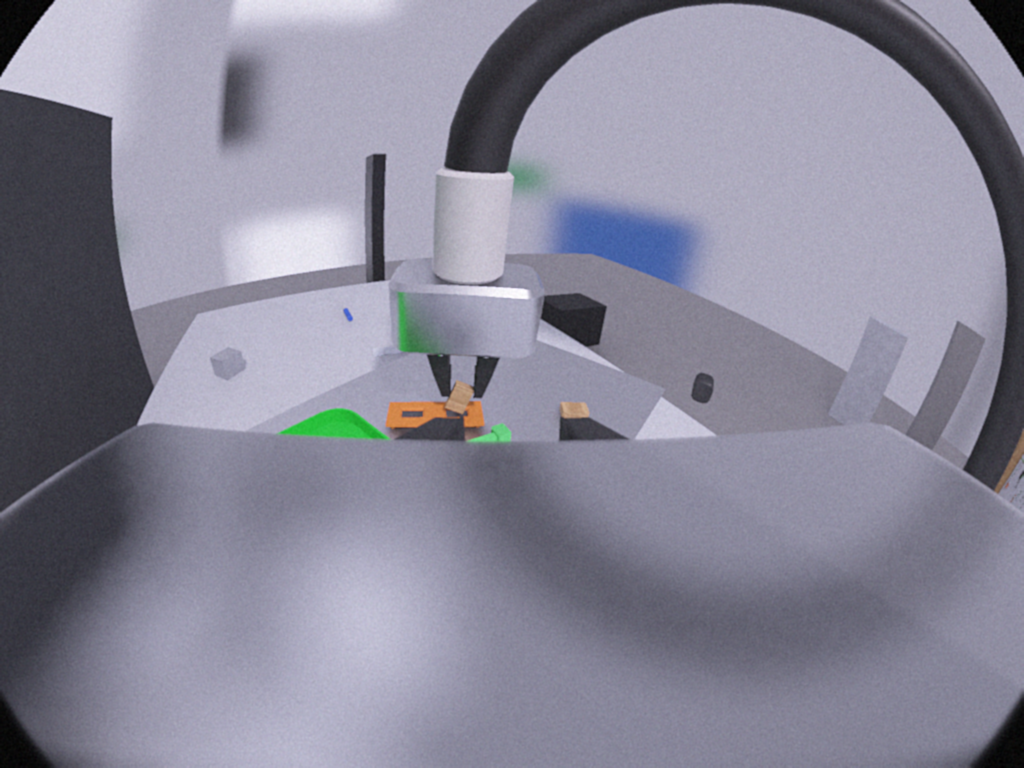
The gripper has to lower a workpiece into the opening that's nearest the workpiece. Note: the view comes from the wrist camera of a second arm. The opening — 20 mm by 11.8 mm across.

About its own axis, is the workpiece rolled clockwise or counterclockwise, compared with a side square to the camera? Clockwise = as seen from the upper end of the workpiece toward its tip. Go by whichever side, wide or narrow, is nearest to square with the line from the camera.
Counterclockwise
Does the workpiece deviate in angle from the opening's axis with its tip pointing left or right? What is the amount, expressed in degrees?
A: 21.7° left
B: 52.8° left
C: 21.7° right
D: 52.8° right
A
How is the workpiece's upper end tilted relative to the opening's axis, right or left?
Right
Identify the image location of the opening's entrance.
(456, 411)
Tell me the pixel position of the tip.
(453, 408)
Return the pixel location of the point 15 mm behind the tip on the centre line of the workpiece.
(460, 395)
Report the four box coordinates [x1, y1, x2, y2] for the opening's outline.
[446, 408, 468, 415]
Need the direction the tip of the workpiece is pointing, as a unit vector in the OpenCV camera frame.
[-0.45, 0.80, 0.40]
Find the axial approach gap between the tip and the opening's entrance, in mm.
5.5
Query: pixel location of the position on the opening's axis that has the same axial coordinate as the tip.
(457, 407)
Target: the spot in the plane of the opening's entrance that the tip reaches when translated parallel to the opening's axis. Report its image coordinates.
(453, 413)
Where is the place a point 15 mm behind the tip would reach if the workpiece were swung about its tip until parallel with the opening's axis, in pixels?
(453, 394)
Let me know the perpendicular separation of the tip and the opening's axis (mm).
3.9
